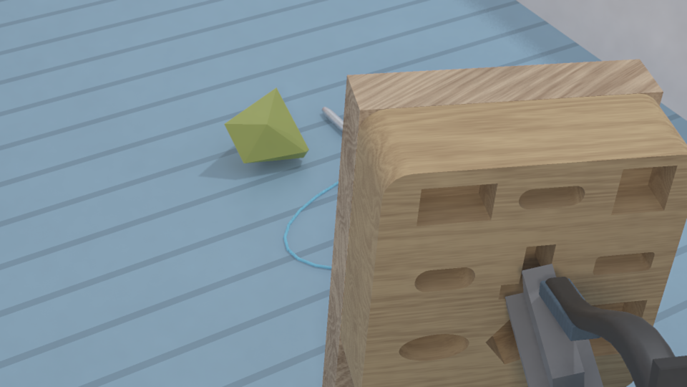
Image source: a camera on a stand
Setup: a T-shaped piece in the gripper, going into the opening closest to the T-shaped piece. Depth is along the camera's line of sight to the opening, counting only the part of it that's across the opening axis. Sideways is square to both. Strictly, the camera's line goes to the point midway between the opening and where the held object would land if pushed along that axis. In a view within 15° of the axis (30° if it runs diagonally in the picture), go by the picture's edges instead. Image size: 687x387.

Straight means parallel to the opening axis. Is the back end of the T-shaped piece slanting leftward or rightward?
It slants leftward.

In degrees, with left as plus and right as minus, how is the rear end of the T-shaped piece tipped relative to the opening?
+9°

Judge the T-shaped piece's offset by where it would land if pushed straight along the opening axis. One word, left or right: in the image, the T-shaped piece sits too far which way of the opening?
left

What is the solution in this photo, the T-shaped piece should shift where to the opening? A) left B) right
B

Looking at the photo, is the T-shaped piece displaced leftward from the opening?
Yes

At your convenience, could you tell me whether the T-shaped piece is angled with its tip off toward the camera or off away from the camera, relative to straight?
Toward

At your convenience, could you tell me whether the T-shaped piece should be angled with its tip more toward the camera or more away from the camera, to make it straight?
Away

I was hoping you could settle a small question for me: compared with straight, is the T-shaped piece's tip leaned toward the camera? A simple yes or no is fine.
Yes

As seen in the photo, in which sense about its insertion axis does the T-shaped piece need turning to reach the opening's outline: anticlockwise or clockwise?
clockwise

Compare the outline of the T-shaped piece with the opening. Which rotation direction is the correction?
Clockwise
